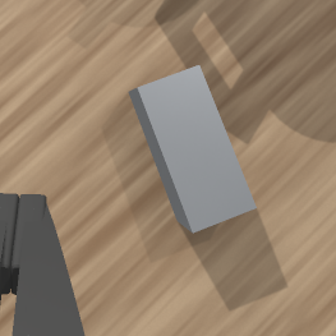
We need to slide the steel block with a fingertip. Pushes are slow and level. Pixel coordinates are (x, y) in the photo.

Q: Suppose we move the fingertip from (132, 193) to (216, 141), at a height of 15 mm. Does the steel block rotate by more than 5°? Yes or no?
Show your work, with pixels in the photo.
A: In the photo, it goes mostly right.
The center of mass is at (187, 145).
The push's line passes below the center of mass.
Pushing right, below the center of mass, turns it counterclockwise.
Answer: Yes
